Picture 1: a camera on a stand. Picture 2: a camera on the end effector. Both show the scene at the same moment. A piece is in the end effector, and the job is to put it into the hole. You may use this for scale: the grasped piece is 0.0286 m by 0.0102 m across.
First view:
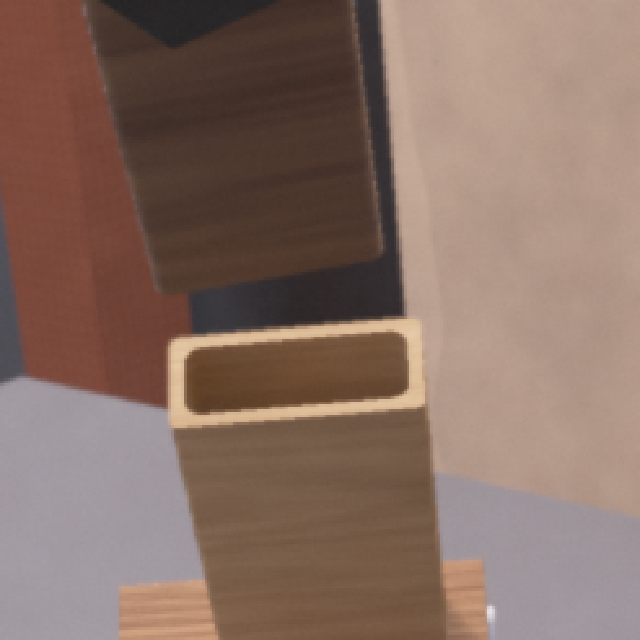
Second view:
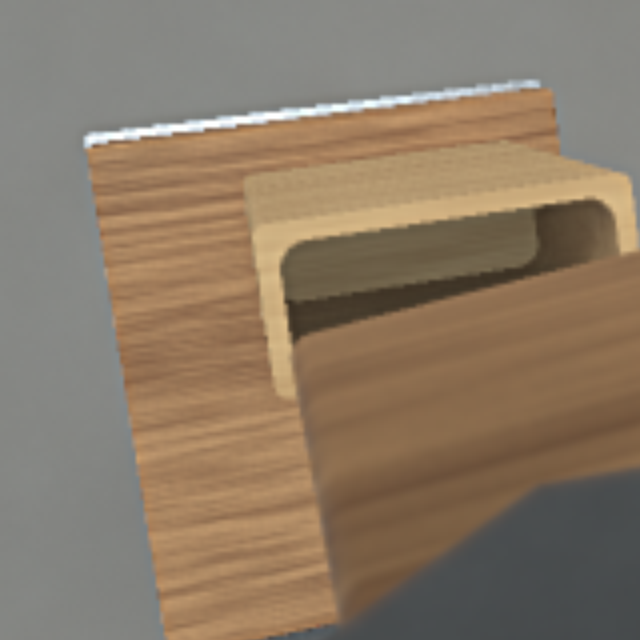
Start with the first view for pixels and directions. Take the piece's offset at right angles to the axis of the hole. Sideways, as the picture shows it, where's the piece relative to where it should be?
Too far left
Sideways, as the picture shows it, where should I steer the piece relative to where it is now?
Further right
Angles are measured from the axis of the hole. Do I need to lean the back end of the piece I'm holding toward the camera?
No.
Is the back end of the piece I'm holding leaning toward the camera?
Yes.
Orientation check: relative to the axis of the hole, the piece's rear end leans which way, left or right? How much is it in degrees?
1° left
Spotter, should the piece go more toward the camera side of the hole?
No
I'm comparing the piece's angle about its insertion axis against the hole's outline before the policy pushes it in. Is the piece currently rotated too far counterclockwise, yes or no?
Yes.
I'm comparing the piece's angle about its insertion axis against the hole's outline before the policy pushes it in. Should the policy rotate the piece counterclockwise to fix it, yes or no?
No.
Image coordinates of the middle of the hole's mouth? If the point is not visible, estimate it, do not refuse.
(295, 372)
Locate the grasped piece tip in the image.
(265, 244)
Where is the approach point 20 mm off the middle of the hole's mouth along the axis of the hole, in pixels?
(280, 271)
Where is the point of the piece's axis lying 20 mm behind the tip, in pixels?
(246, 145)
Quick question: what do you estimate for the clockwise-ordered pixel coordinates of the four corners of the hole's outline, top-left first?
(183, 348), (406, 329), (410, 396), (183, 416)
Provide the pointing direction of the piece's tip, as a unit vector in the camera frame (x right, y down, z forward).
[0.15, 0.46, 0.87]
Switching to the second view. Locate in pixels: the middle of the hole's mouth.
(458, 283)
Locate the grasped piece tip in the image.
(495, 354)
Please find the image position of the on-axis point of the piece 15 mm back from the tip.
(534, 420)
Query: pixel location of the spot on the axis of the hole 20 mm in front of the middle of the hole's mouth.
(493, 316)
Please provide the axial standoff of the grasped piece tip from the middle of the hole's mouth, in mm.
26.9
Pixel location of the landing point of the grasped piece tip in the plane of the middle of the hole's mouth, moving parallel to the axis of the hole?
(448, 303)
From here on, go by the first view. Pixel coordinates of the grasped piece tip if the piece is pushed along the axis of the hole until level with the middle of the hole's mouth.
(287, 382)
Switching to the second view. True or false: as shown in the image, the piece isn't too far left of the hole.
False
